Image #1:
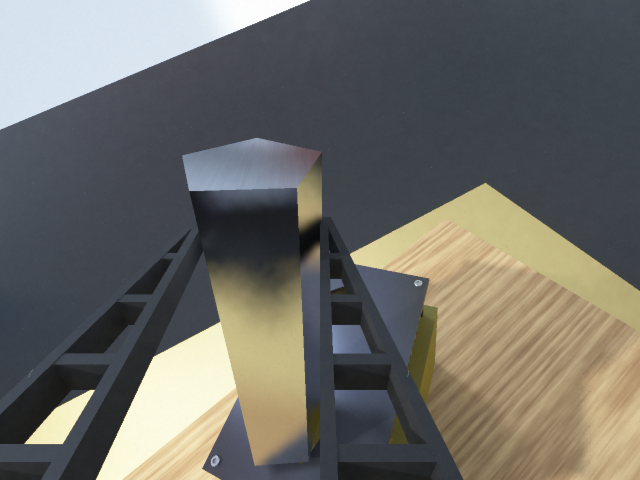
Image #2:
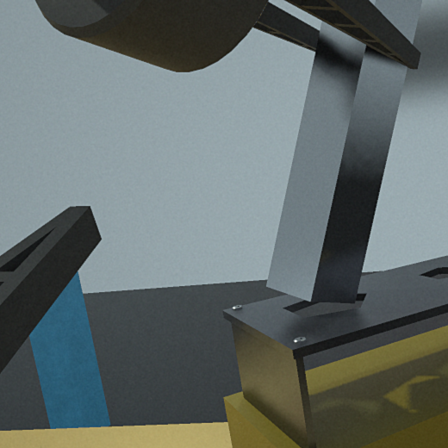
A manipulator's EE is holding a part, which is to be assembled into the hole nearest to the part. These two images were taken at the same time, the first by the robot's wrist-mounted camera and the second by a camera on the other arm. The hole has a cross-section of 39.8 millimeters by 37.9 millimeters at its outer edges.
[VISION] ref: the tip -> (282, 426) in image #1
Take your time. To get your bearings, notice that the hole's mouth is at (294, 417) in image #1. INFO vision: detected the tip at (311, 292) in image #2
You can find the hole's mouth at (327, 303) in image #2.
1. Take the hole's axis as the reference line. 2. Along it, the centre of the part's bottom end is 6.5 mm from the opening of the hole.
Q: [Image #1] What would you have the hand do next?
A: Tilt the part's back end 13° left and 15° down in the image, pivoting on its tip. Turn it 28° clockwise, as seen from its back end. Shift the part 3.9 mm right and 5.1 mm up in the image. Then slide it straight in.
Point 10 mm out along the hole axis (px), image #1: (288, 412)
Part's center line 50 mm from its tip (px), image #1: (274, 364)
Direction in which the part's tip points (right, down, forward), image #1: [0.00, 0.83, 0.56]
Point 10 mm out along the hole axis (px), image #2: (324, 282)
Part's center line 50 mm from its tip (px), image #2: (334, 184)
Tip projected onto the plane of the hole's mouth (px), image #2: (313, 306)
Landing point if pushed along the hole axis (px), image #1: (286, 429)
